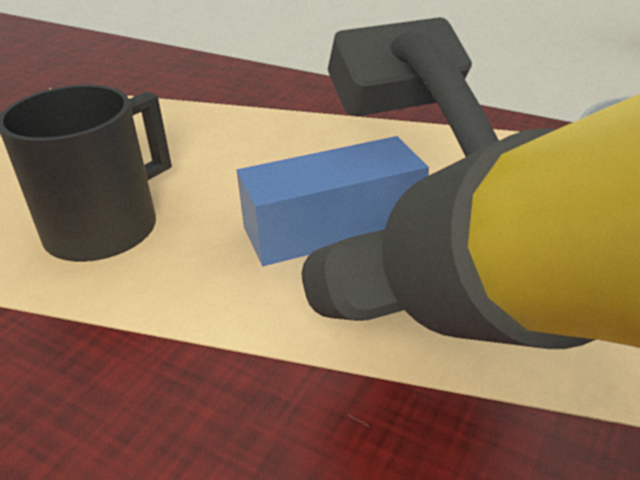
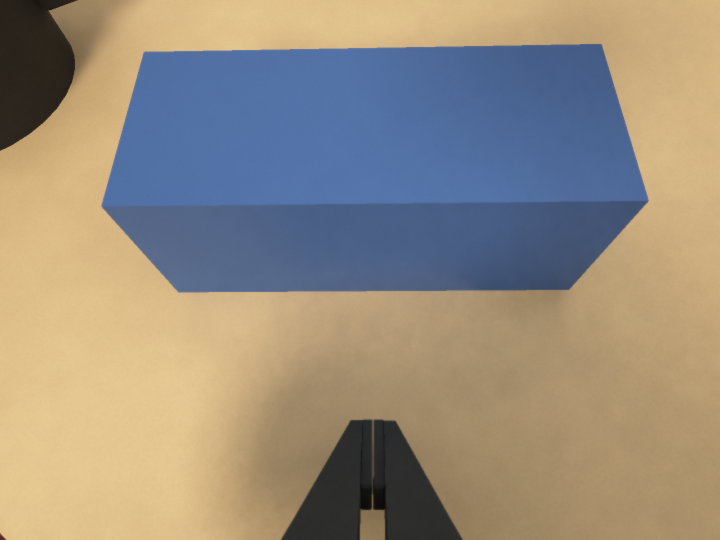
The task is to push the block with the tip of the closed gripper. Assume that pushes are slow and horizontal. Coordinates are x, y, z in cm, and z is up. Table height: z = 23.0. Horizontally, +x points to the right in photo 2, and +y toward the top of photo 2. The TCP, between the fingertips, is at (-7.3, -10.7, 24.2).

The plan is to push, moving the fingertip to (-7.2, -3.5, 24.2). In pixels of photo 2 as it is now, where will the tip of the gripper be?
(372, 186)

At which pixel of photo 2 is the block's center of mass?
(371, 179)

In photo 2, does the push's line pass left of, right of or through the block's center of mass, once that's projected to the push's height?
Through it

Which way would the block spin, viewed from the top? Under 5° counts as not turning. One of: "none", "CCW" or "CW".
none
